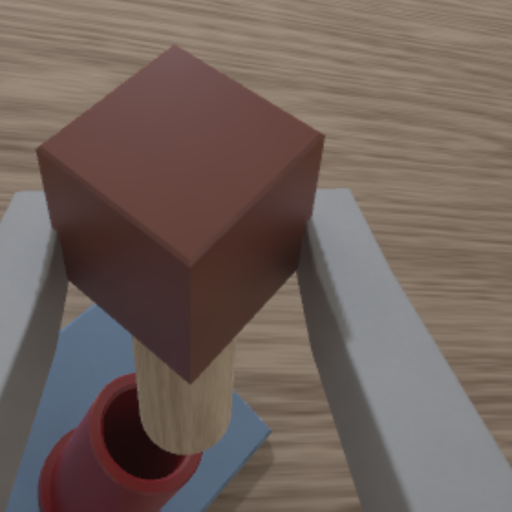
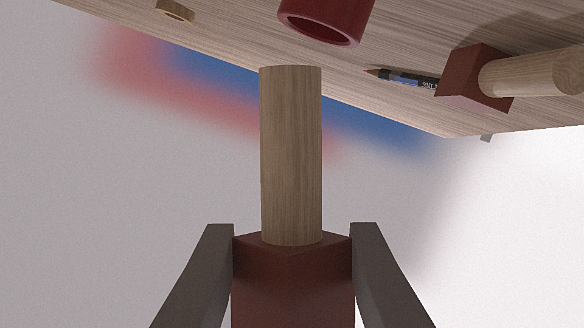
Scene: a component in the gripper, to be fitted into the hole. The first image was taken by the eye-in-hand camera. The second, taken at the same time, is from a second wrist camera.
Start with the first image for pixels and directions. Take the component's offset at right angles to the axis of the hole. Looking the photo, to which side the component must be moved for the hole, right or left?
Left

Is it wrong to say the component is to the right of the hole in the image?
No

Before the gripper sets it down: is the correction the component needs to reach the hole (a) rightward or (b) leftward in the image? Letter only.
b

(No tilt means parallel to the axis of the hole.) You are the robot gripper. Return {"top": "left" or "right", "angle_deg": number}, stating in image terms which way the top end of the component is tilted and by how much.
{"top": "left", "angle_deg": 20}
